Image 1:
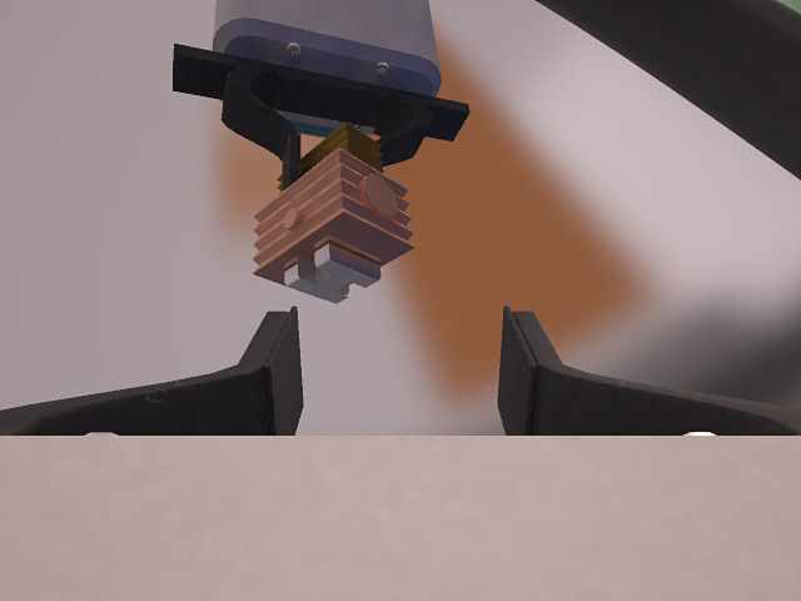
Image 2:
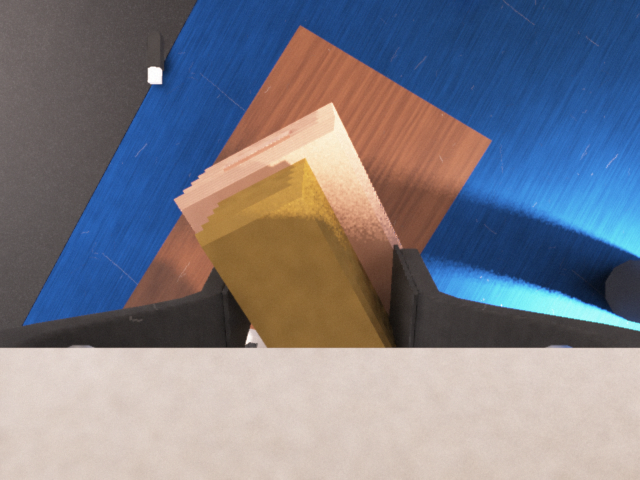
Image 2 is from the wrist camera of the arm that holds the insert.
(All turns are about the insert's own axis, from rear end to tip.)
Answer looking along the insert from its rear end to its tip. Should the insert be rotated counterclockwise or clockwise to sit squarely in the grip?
clockwise
